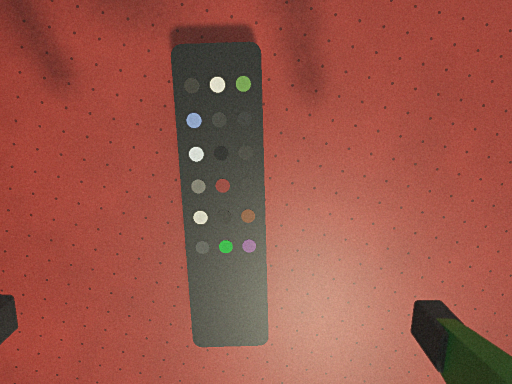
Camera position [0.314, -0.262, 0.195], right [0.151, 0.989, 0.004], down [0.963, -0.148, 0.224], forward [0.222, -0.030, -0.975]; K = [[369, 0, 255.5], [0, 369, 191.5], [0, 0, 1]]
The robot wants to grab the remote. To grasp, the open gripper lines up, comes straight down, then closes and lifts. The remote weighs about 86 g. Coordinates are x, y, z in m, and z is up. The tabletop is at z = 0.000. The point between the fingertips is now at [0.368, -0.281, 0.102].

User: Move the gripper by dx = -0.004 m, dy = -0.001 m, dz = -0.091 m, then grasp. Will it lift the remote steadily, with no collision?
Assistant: Yes.

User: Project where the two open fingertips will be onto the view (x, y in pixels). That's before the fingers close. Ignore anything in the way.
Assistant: [123, 209] and [336, 212]

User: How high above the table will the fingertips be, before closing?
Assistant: 0.011 m

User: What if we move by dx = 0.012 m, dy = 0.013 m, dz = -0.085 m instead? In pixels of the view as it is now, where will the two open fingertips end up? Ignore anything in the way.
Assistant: [153, 238] and [369, 241]

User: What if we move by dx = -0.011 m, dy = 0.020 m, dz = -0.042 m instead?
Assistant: [128, 218] and [415, 223]

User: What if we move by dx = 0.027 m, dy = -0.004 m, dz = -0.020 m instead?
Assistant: [64, 350] and [379, 354]

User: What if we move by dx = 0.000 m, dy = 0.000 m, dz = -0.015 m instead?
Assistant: [47, 285] and [391, 290]

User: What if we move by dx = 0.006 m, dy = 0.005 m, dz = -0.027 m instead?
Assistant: [83, 282] and [394, 286]

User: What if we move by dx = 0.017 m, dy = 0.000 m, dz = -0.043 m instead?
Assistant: [96, 291] and [370, 294]
